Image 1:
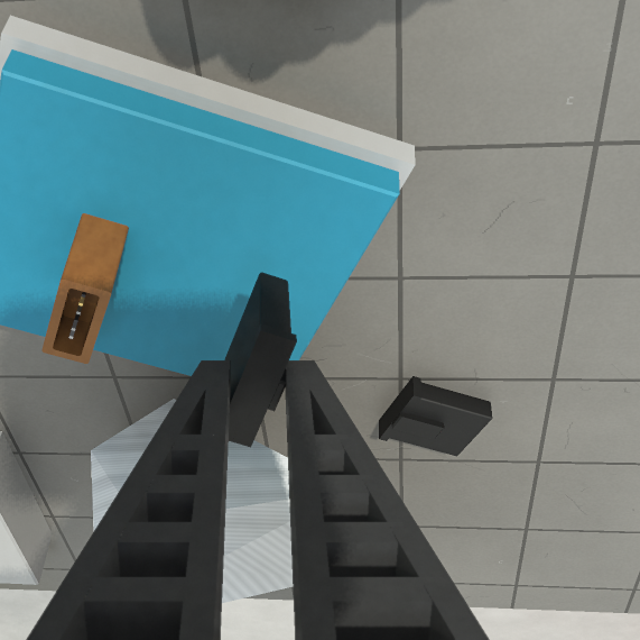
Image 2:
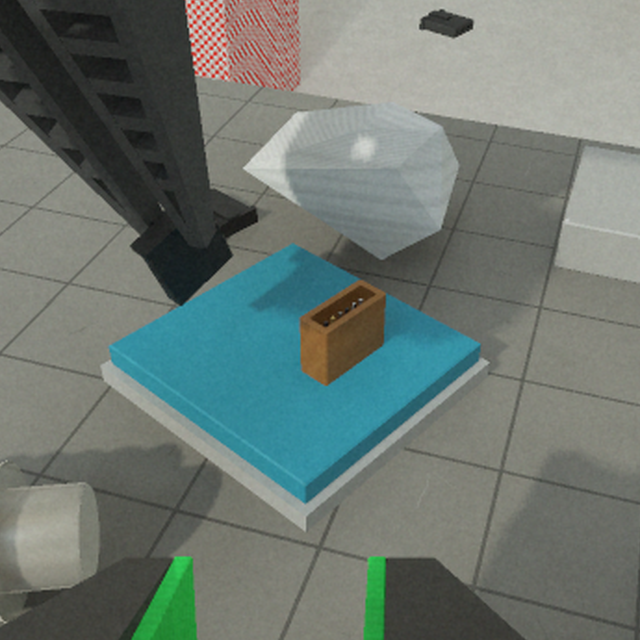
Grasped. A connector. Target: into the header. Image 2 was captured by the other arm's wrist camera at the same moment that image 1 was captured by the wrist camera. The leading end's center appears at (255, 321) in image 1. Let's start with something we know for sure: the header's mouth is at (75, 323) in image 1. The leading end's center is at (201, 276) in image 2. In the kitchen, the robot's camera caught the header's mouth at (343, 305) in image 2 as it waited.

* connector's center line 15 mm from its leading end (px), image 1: (255, 370)
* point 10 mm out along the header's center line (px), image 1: (61, 368)
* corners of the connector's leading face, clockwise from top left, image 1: (260, 270), (289, 280), (251, 369), (223, 360)
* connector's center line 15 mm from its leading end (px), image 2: (178, 236)
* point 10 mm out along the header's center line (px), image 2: (344, 271)
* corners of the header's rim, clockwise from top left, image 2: (308, 318), (360, 284), (377, 293), (325, 327)
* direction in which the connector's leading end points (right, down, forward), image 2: [0.16, 0.54, 0.83]
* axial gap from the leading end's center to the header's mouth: 4.8 mm
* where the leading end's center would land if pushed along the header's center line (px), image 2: (203, 293)
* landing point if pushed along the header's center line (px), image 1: (258, 299)

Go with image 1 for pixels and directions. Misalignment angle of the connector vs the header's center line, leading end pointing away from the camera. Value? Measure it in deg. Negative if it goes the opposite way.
21

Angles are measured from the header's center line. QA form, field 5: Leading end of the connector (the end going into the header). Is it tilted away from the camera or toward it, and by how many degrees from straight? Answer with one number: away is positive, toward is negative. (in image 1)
21°

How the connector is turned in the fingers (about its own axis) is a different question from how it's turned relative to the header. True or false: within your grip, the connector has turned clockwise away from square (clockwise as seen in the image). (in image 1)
True

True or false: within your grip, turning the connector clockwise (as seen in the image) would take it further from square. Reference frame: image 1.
True

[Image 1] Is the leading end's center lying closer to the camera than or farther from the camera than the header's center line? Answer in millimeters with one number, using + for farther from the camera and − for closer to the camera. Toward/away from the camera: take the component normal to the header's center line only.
-16.3

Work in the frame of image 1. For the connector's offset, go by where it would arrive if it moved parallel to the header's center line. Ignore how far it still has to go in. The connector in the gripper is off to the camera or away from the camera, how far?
To the camera, 16.3 mm.
